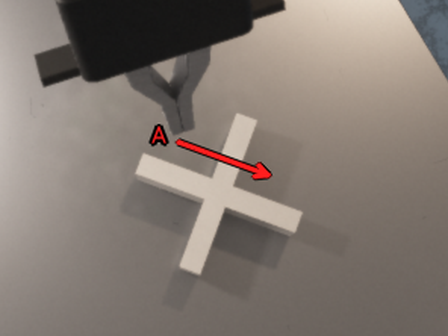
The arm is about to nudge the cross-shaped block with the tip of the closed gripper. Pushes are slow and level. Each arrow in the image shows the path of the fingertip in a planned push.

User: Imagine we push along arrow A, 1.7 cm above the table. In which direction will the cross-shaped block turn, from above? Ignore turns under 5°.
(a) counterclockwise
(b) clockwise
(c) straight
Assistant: b
